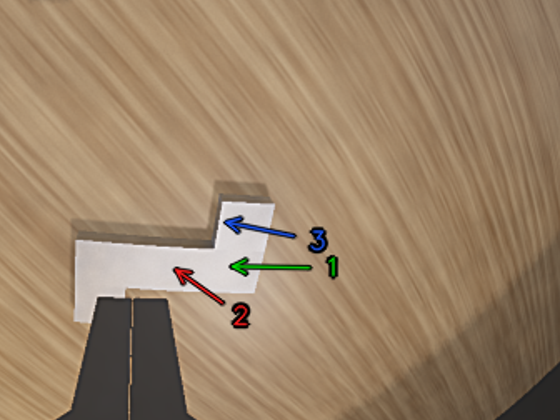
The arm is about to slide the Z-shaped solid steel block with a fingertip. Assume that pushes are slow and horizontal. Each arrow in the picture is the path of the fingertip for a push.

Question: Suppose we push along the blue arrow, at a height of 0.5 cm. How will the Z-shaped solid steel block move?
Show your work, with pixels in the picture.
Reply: The push goes from (293, 236) to (226, 222).
In the picture, it goes mostly left.
The center of mass is at (168, 264).
The push's line passes above the center of mass.
Pushing left, above the center of mass, turns it counterclockwise.
Answer: It slides, and turns counterclockwise by about 15° (seen from above).
